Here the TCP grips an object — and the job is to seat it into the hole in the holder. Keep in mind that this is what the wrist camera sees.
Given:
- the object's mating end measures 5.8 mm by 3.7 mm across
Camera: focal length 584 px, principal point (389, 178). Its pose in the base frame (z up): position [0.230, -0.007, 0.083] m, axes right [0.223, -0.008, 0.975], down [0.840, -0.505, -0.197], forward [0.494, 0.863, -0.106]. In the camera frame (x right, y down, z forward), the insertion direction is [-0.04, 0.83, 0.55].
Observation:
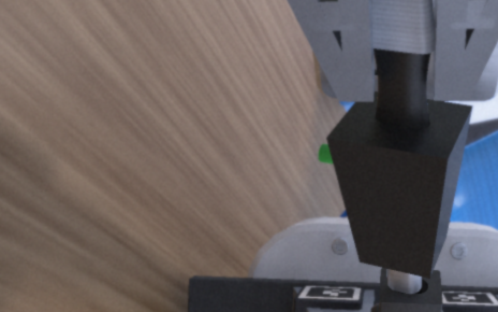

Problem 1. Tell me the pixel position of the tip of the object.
(404, 284)
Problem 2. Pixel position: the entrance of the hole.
(410, 285)
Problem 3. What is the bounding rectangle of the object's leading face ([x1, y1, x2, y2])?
[387, 275, 421, 294]
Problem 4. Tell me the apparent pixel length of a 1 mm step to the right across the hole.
5.9
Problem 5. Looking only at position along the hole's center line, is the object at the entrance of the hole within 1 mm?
Yes
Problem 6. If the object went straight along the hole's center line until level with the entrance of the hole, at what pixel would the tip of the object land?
(404, 287)
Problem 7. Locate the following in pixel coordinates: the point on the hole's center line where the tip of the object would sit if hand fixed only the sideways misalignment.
(410, 283)
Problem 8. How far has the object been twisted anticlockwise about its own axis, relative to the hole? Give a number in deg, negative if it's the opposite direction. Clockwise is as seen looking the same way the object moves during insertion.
-18
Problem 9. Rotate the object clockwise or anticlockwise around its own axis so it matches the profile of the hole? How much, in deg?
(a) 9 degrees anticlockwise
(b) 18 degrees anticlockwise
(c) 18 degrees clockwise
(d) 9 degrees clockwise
b
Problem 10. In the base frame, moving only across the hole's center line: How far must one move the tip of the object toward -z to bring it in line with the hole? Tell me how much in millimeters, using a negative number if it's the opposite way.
-1.1
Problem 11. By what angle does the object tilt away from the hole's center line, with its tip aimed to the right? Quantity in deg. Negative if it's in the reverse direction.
+3
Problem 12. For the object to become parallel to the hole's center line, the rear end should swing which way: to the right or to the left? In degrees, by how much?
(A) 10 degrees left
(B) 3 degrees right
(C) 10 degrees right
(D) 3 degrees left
B
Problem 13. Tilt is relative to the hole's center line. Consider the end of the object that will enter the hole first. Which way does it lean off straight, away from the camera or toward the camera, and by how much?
Away from the camera, 3°
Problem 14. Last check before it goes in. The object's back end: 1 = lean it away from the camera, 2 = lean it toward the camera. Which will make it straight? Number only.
1
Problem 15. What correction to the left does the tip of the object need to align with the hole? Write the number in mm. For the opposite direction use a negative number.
-1.1
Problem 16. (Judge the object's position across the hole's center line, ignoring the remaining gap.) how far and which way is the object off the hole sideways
1.1 mm left
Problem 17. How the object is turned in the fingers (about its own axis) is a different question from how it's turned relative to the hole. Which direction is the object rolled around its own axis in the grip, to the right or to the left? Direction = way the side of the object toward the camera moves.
Left
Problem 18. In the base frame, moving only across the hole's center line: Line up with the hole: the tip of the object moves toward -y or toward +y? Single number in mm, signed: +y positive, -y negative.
+0.4
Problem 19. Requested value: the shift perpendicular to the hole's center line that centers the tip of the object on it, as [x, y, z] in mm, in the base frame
[0.3, 0.4, 1.1]
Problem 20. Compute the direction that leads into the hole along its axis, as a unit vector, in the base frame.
[0.96, 0.06, -0.26]
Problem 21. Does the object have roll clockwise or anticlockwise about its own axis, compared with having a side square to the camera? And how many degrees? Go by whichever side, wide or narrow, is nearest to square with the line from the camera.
Clockwise, 19 degrees
